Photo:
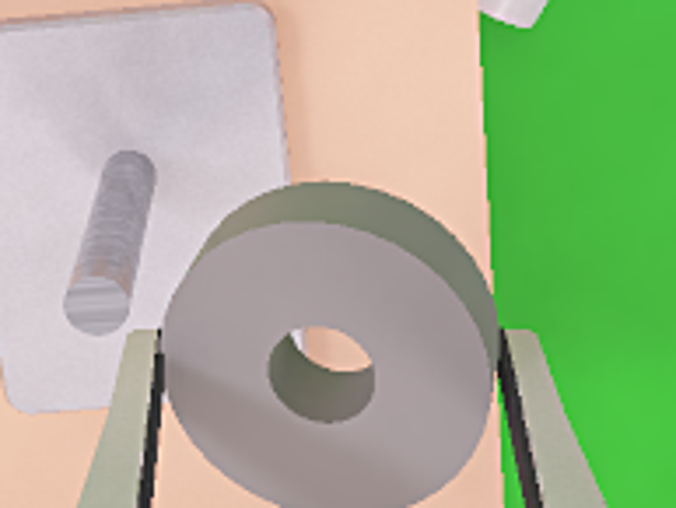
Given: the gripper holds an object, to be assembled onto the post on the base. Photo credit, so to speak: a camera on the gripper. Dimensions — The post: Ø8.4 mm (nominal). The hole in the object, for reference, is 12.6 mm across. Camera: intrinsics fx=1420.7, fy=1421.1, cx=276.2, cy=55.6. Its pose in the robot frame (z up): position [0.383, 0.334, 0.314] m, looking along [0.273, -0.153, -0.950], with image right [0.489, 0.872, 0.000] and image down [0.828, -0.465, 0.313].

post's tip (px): [96, 306]
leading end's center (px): [339, 326]
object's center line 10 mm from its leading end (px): [323, 369]
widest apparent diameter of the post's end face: 66 px
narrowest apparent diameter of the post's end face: 59 px
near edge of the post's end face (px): [98, 276]
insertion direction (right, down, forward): [0.00, -0.31, 0.95]
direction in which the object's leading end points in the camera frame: [0.23, -0.32, 0.92]
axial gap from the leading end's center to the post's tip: 0.59 cm
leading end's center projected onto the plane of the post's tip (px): [337, 303]
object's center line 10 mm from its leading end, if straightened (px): [343, 368]
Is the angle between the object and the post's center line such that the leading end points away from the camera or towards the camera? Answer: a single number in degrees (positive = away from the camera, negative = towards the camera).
-2
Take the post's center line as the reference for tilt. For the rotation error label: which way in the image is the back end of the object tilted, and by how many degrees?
Left, 13°
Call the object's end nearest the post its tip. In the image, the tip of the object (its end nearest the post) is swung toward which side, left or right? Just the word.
right
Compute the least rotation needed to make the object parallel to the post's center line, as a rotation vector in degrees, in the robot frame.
[-12, 5, 0]
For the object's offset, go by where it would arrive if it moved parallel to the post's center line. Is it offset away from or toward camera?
Toward
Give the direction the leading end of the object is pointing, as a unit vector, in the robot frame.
[0.09, 0.21, -0.97]
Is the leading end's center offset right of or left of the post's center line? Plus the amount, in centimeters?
right, 3.02 cm
